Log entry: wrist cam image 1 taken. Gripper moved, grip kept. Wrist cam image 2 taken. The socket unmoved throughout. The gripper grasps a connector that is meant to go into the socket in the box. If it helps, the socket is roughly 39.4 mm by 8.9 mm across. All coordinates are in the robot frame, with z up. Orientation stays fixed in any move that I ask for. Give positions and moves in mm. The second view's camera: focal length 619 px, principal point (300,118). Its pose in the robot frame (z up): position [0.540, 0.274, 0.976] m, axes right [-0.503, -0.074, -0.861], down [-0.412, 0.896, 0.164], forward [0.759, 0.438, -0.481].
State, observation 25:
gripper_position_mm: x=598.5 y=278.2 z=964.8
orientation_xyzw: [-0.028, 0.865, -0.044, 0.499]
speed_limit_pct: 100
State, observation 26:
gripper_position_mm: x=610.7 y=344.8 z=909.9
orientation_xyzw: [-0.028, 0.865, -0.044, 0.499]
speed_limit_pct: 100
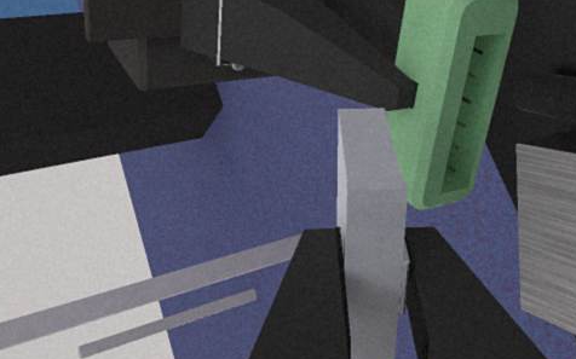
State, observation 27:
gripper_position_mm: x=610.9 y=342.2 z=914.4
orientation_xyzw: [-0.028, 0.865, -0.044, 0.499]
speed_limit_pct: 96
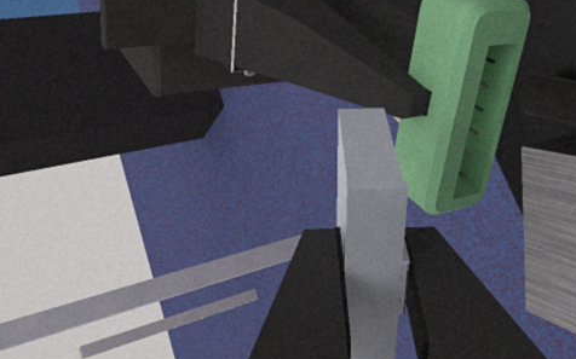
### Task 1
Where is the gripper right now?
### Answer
x=610.9 y=342.2 z=914.4
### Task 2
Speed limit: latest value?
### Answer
96%
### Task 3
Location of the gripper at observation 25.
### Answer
x=598.5 y=278.2 z=964.8
